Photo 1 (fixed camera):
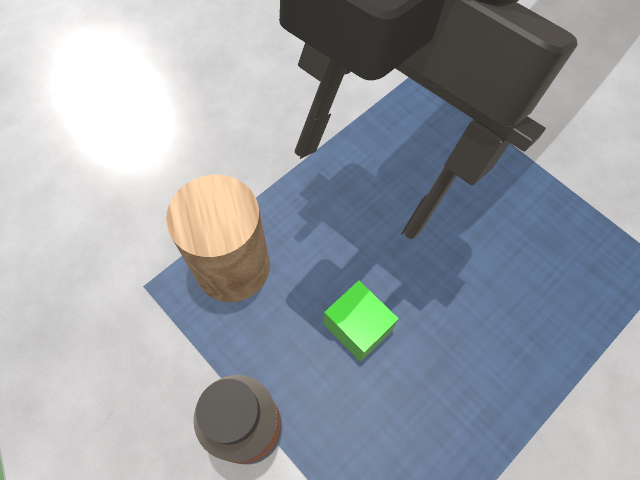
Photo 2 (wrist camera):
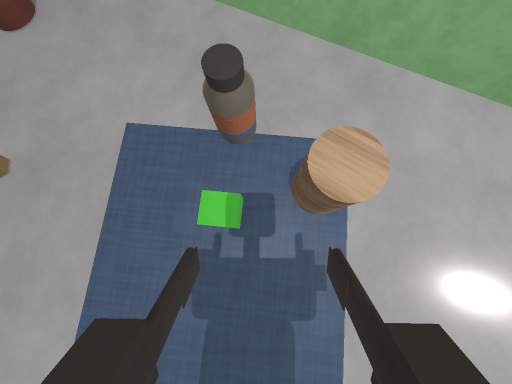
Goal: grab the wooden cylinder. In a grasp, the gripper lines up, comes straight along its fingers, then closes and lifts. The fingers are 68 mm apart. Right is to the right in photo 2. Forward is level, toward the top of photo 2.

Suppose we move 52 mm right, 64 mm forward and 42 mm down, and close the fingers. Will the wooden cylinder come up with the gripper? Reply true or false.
true

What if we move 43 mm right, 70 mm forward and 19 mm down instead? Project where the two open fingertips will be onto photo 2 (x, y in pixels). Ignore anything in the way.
(275, 147) and (377, 146)

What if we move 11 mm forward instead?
(199, 237) and (326, 238)

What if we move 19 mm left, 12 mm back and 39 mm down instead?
(188, 269) and (285, 270)

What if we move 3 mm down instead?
(200, 257) and (325, 258)

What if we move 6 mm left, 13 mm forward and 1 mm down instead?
(189, 233) and (313, 234)

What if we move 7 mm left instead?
(186, 258) and (315, 259)

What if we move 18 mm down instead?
(207, 255) and (319, 255)

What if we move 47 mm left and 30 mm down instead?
(143, 252) and (243, 253)
